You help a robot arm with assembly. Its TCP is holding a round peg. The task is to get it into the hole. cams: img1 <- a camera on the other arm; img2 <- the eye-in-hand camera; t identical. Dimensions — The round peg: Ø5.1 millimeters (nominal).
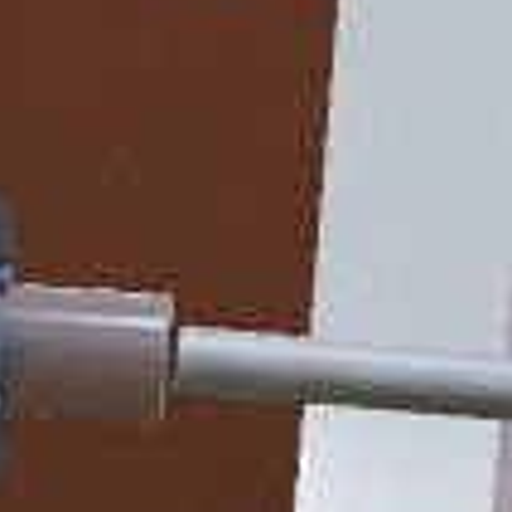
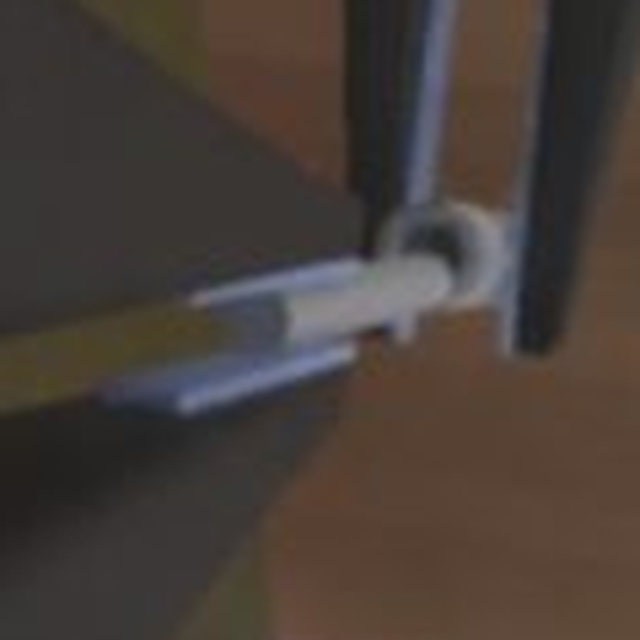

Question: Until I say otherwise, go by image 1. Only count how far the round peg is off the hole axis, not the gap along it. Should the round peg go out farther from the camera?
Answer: No

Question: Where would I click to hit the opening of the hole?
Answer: (165, 360)

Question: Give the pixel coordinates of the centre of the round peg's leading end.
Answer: (177, 359)

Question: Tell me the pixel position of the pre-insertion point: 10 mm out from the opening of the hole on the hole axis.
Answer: (297, 369)

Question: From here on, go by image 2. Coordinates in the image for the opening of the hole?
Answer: (429, 255)

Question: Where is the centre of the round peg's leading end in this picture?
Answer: (423, 282)

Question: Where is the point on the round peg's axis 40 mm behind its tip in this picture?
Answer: (287, 311)

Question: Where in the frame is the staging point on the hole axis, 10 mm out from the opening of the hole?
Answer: (404, 254)

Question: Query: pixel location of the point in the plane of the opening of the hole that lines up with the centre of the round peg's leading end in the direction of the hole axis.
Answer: (425, 282)

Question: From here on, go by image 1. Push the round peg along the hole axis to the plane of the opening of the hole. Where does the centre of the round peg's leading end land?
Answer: (167, 358)

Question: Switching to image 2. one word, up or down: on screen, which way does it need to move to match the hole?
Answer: up

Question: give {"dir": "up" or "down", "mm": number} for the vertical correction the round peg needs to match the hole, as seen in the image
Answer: {"dir": "up", "mm": 2.4}
